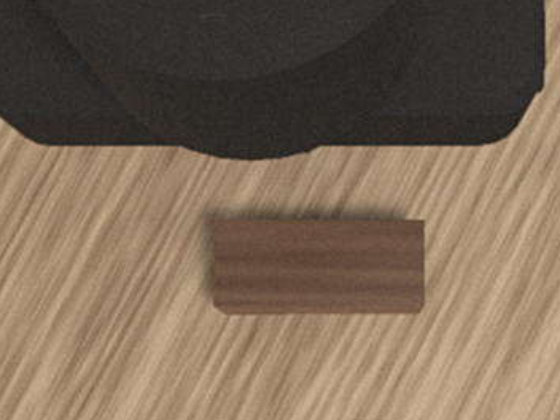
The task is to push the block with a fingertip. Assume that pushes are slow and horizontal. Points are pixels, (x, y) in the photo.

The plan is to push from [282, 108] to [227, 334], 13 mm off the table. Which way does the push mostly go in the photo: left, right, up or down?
down

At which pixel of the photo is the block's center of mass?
[320, 268]

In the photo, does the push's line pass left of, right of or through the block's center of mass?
Left of it

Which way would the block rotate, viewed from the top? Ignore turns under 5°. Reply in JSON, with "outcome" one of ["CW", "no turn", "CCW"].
{"outcome": "CCW"}
